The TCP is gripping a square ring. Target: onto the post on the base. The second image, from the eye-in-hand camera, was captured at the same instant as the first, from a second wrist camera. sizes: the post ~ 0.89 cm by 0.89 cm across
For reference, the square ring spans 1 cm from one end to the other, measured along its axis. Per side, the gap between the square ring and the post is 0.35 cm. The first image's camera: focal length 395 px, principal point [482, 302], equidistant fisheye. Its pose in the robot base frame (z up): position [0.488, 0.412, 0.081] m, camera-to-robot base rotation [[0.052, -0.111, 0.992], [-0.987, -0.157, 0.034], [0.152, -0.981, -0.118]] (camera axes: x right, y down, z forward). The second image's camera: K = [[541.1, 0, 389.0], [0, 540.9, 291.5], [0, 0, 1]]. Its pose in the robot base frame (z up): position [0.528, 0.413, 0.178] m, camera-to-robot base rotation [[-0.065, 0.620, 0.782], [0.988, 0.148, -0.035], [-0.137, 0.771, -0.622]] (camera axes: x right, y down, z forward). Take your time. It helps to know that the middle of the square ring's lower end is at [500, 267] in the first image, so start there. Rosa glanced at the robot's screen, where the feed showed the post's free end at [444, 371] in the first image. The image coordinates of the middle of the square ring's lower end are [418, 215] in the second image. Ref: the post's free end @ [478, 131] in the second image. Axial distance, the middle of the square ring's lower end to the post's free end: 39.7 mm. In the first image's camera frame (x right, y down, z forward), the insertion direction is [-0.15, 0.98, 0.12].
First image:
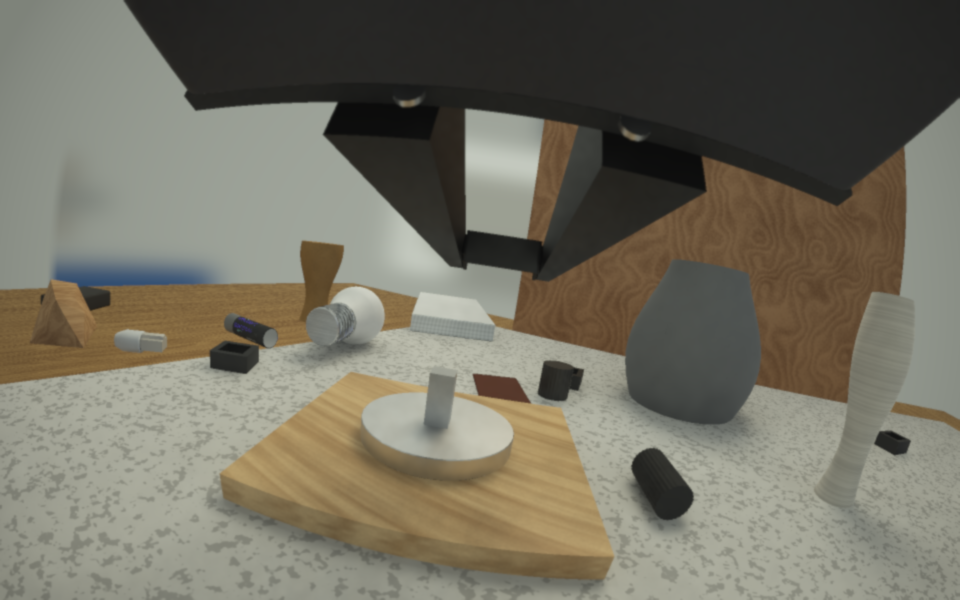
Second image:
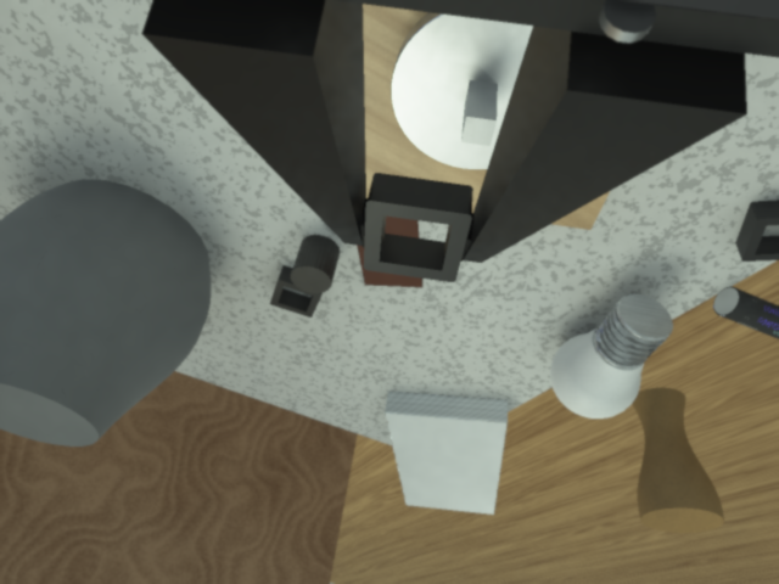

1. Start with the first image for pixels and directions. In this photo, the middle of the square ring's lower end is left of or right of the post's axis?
Right

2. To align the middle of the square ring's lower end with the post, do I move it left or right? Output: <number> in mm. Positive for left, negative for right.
13.9

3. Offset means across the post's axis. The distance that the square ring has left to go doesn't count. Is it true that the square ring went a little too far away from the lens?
No

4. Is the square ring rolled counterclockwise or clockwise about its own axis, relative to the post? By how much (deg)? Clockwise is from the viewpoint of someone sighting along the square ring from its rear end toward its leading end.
0°

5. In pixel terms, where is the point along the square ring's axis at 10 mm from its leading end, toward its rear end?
[504, 238]

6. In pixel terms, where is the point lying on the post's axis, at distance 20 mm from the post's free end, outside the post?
[451, 317]

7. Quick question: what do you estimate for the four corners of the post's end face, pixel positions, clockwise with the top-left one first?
[434, 365], [457, 370], [454, 377], [429, 372]

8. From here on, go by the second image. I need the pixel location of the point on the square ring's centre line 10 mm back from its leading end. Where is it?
[414, 243]

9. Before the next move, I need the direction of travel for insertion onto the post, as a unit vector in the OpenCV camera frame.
[0.14, -0.77, 0.62]

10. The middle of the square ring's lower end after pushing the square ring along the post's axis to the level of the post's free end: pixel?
[432, 124]

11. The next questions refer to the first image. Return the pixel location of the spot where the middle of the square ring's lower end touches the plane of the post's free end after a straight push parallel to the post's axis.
[482, 378]
